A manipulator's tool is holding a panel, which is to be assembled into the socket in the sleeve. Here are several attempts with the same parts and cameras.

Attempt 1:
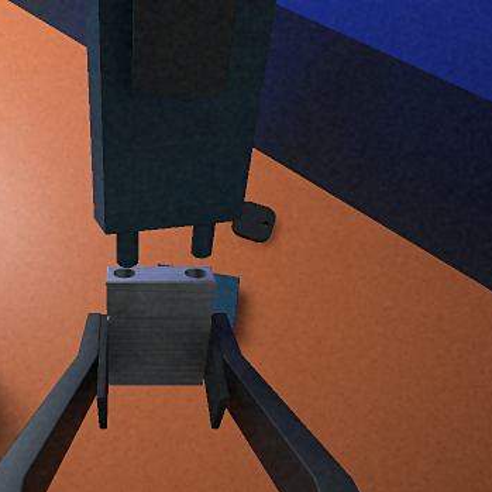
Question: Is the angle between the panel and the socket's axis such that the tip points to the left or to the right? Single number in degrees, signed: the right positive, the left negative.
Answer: 0

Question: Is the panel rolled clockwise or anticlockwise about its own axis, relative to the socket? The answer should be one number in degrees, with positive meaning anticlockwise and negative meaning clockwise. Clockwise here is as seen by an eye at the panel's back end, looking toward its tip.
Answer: 16

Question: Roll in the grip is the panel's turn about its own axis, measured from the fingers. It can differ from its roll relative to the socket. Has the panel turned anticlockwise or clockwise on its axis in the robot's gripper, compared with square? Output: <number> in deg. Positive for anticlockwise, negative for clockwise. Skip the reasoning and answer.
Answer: 16
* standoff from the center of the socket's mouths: 0.75 cm

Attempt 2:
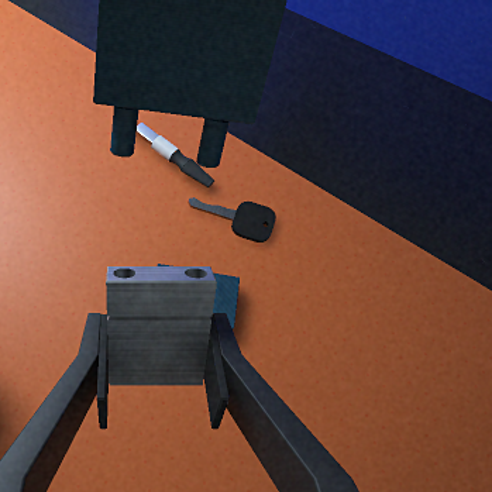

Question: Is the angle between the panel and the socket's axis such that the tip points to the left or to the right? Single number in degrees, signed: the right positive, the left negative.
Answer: -7

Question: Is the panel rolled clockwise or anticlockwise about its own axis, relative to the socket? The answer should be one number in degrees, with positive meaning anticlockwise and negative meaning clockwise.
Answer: -1
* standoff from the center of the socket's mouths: 3.11 cm

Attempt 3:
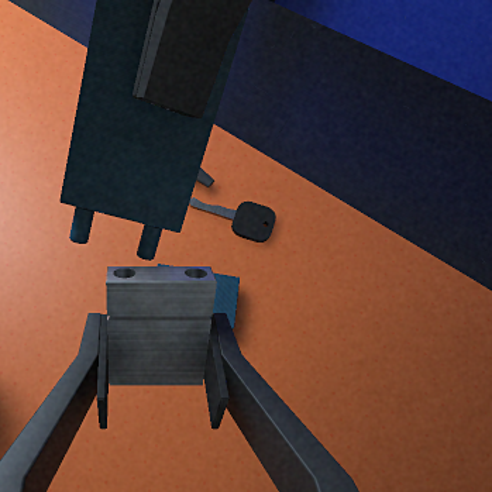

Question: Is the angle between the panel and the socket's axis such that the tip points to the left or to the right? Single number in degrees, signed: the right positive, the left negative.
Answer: -14

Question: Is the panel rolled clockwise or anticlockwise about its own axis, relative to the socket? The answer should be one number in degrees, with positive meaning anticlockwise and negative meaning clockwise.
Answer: 1

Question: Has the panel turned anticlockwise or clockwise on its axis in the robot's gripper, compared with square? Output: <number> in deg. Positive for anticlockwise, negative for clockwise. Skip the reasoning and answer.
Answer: -23
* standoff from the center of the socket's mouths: 0.34 cm

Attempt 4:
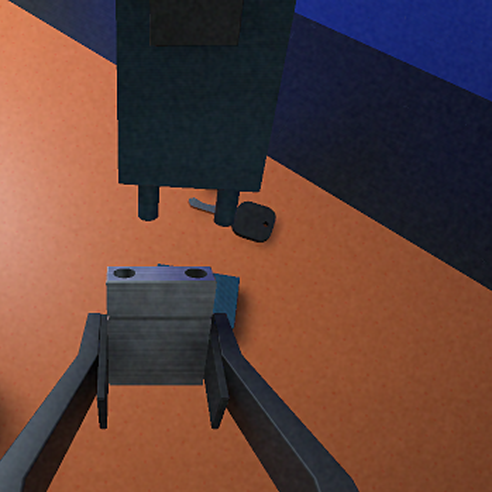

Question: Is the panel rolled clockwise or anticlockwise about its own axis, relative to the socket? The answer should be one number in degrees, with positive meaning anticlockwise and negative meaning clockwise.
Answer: -12
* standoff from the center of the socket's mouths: 1.45 cm

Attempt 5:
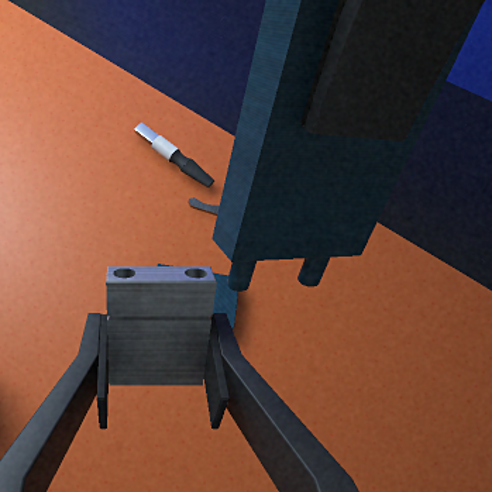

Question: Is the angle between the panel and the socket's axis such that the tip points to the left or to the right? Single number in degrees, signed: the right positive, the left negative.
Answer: -5

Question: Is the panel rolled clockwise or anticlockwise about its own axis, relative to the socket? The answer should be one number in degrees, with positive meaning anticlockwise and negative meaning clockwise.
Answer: 13

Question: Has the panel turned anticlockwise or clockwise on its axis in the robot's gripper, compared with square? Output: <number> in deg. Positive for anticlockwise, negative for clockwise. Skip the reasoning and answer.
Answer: 13
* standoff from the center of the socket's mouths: 0.24 cm

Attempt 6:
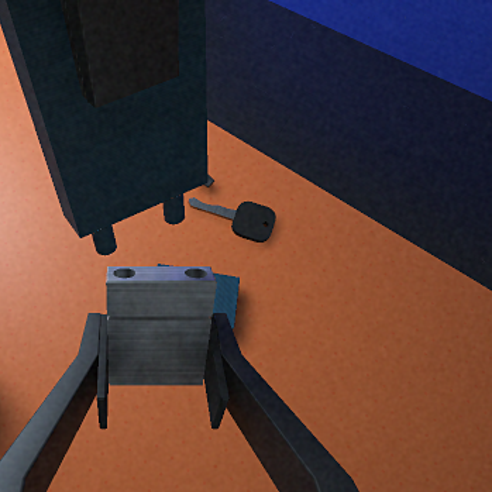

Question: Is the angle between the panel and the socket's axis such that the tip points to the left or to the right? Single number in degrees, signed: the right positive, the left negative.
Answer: 8

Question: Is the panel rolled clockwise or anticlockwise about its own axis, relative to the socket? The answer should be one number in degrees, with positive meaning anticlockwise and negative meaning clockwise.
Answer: 24

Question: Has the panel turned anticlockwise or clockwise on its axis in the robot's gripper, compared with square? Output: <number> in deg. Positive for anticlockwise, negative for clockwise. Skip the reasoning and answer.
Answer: 0
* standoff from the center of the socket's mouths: 1.22 cm

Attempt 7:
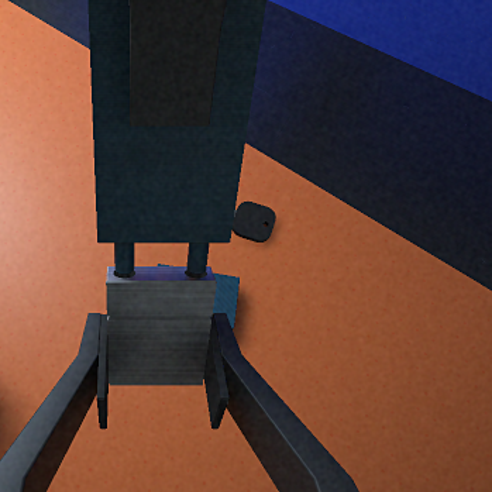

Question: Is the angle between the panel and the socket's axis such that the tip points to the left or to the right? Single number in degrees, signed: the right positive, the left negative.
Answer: 0

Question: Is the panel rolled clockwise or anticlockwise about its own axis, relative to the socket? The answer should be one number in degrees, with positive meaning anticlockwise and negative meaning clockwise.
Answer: 0

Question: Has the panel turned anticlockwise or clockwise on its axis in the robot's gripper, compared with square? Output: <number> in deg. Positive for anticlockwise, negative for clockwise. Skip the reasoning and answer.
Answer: 0
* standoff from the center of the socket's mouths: 0.07 cm

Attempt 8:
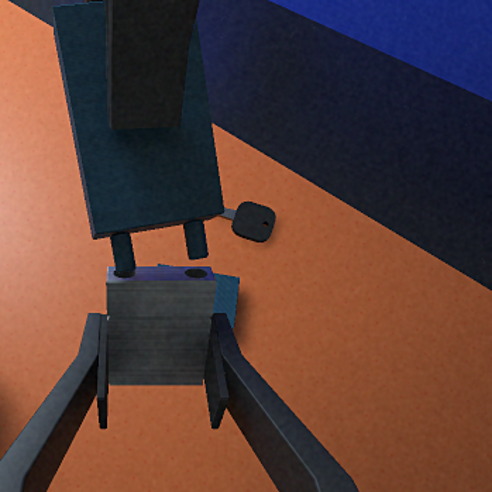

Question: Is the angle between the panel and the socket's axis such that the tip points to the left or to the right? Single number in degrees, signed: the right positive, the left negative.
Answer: 13

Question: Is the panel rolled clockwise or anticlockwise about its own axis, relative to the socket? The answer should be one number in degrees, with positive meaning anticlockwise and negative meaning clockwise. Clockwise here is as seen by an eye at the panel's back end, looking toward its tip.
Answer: 11

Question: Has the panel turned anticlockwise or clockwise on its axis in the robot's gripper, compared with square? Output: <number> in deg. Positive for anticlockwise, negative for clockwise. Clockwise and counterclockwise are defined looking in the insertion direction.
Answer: 2
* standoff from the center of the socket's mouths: 0.42 cm
